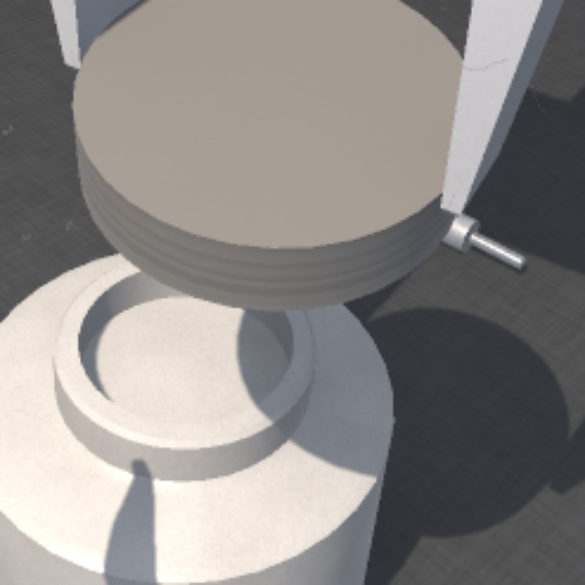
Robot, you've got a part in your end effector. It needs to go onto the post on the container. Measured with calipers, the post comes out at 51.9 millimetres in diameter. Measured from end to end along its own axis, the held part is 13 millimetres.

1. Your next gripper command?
Swing the part's upper end 2 deg right and 9 deg away from the camera, pivoting on its lower end. Shift the part 12.3 mm left and 28.1 mm away from the camera. Then slide it straight on.
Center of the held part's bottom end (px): [274, 153]
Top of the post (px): [187, 337]
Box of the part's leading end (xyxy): [80, 30, 463, 312]
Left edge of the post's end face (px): [61, 330]
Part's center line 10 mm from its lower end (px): [276, 104]
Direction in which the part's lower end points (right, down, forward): [-0.06, 0.77, 0.63]
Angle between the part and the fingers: 9 deg
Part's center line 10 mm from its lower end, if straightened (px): [279, 97]
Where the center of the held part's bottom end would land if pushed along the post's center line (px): [244, 458]
